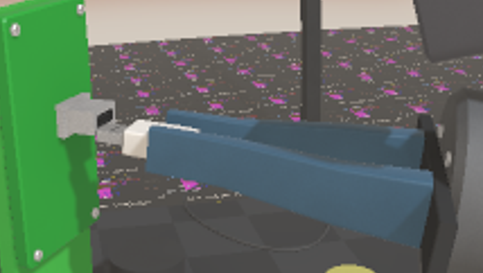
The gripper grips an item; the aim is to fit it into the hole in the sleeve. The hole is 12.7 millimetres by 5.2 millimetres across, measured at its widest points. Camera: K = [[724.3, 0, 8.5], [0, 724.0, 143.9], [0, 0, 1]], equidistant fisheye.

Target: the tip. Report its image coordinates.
(101, 131)
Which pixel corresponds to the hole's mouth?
(104, 118)
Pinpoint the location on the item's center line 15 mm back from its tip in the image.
(137, 137)
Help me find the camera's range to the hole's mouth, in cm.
29.2 cm
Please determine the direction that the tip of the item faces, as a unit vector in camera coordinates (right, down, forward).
[-0.88, -0.16, 0.44]
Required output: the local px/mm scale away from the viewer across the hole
1.2
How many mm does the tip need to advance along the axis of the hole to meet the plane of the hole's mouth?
1.3 mm
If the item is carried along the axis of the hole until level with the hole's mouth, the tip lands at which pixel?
(98, 131)
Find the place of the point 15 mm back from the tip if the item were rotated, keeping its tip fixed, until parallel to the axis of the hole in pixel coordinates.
(134, 135)
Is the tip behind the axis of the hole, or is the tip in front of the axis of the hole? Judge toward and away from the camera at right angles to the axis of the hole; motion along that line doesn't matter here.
In front
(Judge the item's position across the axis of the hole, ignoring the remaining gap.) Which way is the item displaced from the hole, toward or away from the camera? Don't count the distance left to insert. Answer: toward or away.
toward
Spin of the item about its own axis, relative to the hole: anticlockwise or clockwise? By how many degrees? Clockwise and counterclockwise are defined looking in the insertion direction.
Hard to tell from this view: probably between 30° clockwise and 5° anticlockwise. A closer look or another angle would help.
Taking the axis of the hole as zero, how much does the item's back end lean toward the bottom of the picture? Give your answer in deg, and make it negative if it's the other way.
2
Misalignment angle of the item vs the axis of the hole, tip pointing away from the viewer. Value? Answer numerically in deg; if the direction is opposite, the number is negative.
-11
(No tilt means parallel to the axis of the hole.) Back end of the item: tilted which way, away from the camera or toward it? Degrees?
Away from the camera, 11°
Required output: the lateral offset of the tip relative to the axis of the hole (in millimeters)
6.7 mm
